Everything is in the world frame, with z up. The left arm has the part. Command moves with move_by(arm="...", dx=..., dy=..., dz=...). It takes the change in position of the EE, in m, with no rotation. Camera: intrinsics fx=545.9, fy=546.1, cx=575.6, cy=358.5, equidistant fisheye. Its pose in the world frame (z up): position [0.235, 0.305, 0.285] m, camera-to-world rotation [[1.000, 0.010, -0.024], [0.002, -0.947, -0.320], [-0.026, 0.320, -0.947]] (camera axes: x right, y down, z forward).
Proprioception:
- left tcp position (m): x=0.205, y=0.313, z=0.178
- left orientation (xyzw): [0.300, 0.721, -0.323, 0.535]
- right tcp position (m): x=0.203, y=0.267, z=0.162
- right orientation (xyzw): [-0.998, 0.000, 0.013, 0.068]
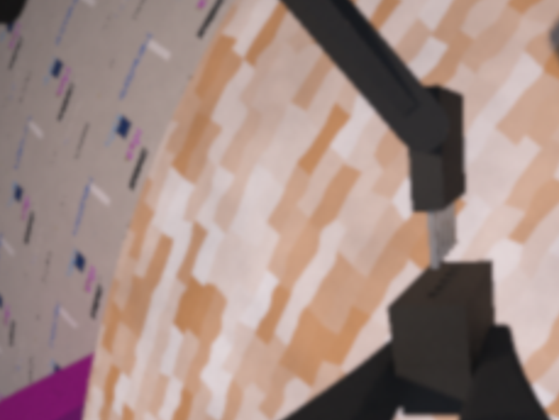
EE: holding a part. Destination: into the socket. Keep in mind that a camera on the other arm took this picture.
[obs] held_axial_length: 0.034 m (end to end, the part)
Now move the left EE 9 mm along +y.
move_by(arm="left", dx=0.000, dy=0.009, dz=0.000)
